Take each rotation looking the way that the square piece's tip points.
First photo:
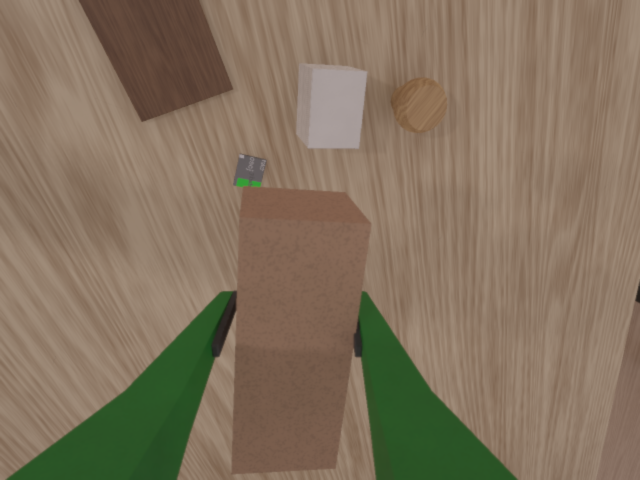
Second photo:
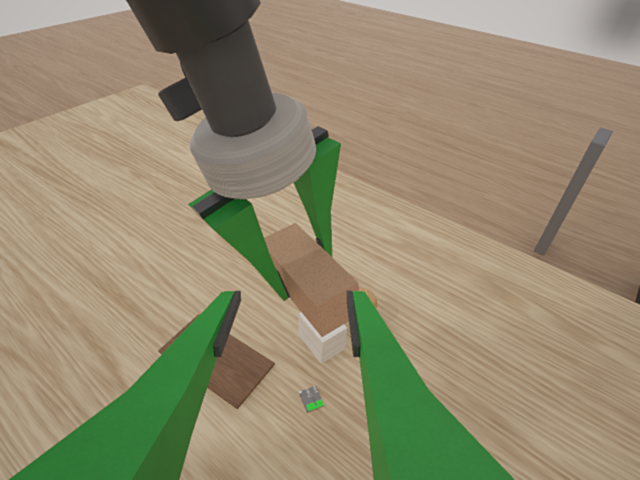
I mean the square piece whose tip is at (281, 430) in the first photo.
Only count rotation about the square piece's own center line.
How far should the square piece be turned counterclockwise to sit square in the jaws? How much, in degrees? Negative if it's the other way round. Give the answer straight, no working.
-8

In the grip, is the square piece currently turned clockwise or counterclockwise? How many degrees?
8° counterclockwise
